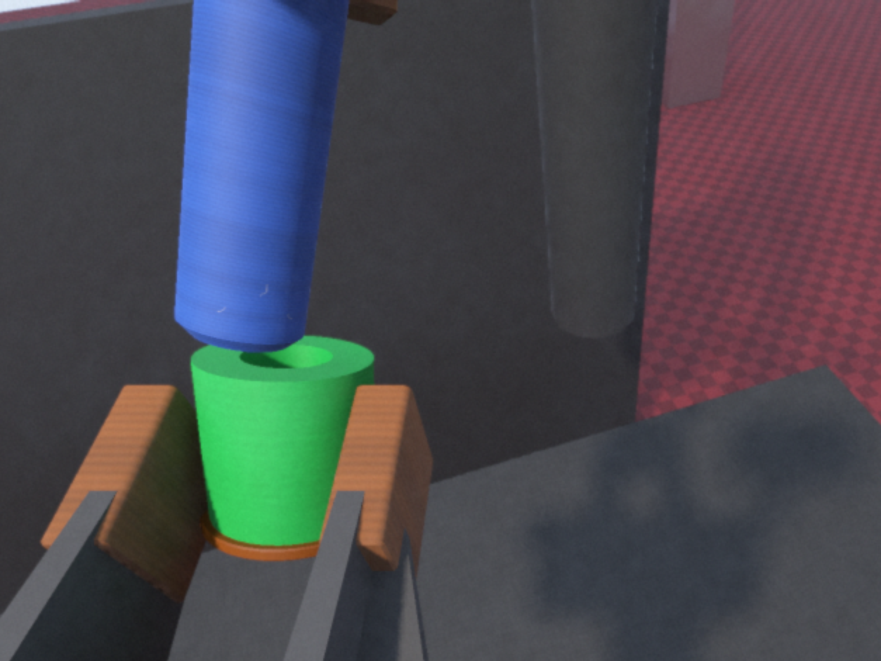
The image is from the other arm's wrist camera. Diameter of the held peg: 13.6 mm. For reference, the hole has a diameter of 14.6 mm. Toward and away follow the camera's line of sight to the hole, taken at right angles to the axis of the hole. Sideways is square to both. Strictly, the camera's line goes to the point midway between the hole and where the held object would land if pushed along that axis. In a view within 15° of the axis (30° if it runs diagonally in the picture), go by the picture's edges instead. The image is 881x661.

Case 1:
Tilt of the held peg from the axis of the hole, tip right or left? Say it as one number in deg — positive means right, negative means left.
-9
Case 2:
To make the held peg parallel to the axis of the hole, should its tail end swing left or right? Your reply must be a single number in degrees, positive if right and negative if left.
-9
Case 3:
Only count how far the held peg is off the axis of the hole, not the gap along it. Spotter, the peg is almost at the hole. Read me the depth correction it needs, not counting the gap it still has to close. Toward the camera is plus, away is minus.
-30.3 mm
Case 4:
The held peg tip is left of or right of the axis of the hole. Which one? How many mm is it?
left, 5.7 mm
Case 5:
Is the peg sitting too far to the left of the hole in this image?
Yes
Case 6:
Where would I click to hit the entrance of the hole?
(287, 355)
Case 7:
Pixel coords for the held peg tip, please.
(241, 337)
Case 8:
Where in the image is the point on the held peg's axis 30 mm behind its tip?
(268, 58)
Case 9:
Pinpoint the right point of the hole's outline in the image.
(332, 355)
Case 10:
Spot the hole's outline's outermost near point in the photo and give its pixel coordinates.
(289, 368)
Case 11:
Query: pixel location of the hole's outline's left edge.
(239, 356)
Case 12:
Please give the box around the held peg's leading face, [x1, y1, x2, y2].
[189, 322, 288, 352]
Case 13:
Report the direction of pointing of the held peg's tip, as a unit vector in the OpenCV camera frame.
[-0.26, 0.91, 0.33]
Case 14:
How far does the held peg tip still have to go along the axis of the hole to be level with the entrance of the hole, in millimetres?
11.1 mm
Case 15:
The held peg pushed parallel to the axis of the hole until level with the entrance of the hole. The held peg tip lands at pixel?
(248, 423)
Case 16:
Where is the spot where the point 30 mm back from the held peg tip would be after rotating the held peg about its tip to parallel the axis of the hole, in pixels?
(216, 46)
